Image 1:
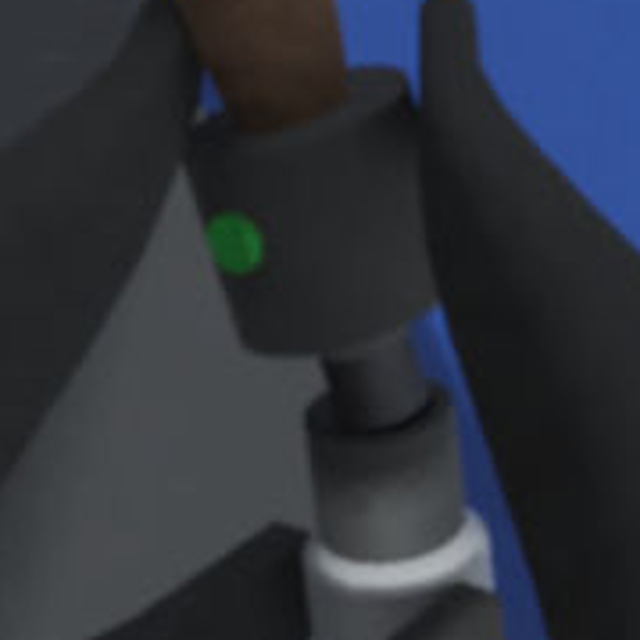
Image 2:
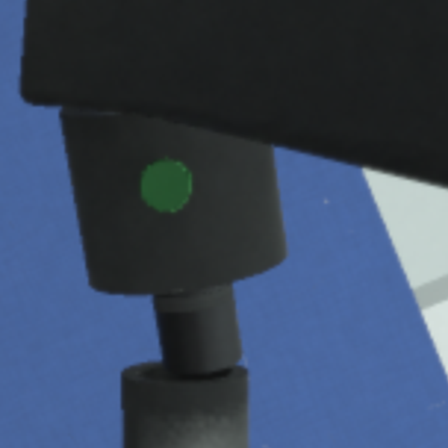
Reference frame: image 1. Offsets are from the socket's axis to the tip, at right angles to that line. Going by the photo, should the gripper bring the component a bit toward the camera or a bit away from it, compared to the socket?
A bit away from the camera, 2.2 mm.
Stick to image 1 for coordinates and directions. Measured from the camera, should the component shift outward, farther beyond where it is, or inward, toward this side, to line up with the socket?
Outward
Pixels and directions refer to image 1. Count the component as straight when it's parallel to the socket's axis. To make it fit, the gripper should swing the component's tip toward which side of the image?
Left
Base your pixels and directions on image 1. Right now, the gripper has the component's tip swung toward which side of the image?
Right
